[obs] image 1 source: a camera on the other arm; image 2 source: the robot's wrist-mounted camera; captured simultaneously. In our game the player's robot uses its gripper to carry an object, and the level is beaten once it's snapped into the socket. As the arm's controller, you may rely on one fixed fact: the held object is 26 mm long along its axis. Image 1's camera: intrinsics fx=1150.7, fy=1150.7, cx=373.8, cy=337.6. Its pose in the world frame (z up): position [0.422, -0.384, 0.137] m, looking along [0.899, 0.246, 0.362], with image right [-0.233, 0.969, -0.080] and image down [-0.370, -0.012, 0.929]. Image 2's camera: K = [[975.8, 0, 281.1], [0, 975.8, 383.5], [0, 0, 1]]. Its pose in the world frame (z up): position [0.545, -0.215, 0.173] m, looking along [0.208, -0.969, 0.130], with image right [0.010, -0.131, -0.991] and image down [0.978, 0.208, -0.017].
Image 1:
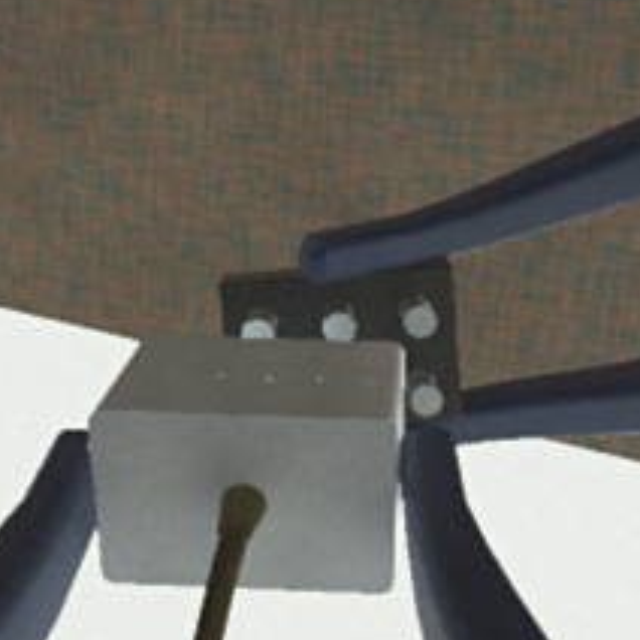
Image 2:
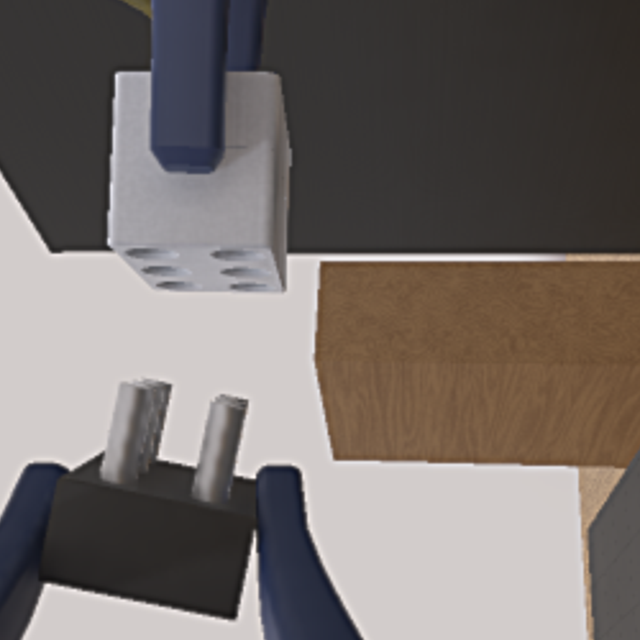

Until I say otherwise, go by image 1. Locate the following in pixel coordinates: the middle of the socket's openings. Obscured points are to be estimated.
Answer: [273, 416]

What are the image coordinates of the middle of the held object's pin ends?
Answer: [343, 368]

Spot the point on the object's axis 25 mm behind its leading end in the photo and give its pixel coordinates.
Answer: [341, 338]

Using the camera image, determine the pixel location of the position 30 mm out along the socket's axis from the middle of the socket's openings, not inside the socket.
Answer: [300, 336]

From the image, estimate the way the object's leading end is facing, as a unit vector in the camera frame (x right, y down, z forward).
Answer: [0.04, 0.18, -0.98]

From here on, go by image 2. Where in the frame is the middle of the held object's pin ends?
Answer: [190, 392]

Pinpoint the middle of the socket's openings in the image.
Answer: [206, 272]

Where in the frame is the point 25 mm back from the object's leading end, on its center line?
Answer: [154, 564]

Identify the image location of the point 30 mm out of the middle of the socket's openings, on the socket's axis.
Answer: [198, 472]

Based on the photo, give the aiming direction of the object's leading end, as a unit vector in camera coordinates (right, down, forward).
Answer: [0.21, -0.98, -0.02]

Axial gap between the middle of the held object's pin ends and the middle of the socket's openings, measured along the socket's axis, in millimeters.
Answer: 18.7 mm

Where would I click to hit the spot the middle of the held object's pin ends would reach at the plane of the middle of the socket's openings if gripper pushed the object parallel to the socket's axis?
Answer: [195, 261]

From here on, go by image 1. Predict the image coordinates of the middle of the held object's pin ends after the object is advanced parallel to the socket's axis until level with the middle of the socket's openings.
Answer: [331, 422]

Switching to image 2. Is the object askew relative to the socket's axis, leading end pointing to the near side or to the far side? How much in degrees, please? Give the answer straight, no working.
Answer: near side, 7.0°

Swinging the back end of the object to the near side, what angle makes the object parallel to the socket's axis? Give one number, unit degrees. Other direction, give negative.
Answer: 7.0

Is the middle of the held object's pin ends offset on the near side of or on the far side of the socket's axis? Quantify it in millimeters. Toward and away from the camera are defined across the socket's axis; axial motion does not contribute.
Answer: near side, 7.5 mm

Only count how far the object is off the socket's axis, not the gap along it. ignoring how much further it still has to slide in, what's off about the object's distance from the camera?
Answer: it's too close

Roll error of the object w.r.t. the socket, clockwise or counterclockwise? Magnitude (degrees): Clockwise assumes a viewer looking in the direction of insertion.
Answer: clockwise, 5.2°

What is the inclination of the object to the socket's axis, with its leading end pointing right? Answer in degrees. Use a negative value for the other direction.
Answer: 9.6

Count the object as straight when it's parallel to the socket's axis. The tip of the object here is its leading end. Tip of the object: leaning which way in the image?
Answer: Right

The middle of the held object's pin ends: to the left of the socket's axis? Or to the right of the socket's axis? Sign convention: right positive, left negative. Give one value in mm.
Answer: -1.7
